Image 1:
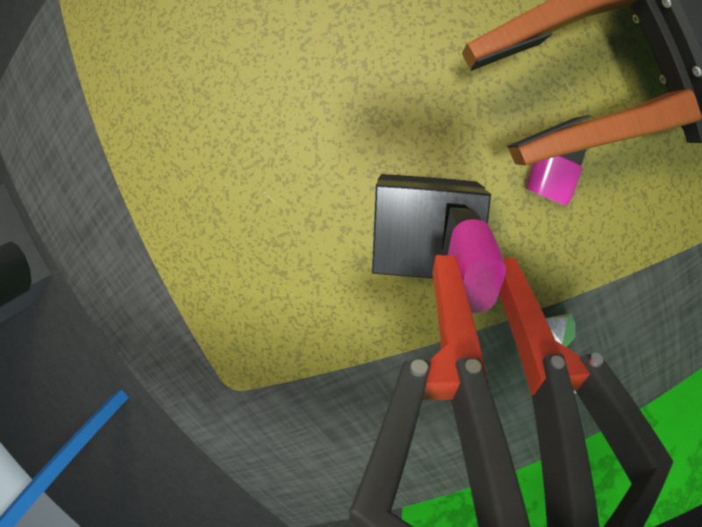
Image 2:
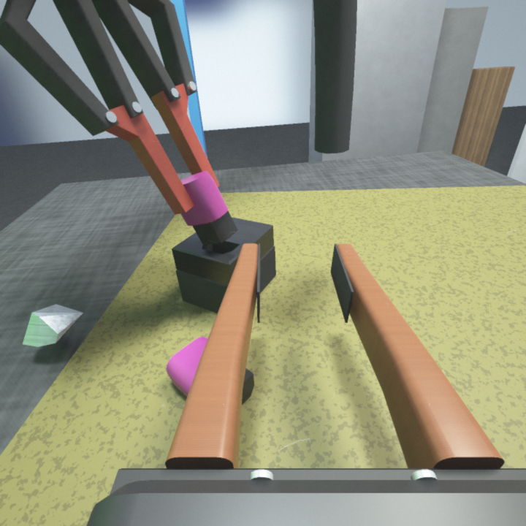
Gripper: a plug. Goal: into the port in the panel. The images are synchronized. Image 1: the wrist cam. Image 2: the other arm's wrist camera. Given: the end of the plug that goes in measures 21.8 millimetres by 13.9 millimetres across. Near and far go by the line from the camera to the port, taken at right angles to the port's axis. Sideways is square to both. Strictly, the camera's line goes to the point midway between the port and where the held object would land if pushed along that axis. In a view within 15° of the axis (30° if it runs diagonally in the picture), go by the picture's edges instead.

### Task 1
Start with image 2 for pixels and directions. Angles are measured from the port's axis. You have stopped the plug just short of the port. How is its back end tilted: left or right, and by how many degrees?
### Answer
Left, 18.9°
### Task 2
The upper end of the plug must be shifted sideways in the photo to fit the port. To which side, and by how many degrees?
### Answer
Right, 18.9°
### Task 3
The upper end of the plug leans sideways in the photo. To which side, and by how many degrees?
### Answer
Left, 18.9°
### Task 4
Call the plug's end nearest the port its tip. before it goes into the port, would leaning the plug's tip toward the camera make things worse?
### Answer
yes
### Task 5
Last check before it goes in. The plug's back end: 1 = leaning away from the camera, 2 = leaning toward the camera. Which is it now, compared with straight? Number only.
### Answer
1
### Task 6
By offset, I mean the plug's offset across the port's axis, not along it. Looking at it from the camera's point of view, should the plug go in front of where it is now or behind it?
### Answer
behind
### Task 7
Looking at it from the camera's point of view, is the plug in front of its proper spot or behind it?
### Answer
front
